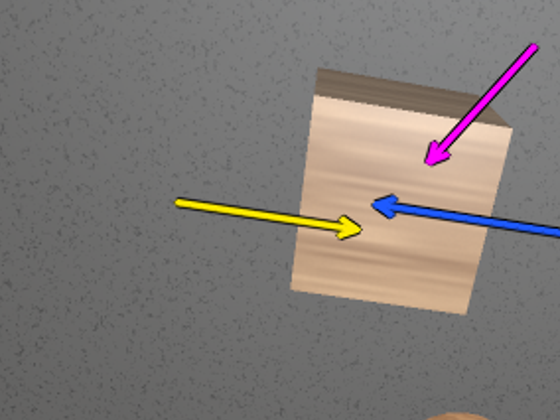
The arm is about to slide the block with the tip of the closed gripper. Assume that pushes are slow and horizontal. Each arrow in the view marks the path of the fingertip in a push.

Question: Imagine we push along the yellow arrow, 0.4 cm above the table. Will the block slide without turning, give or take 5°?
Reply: No.
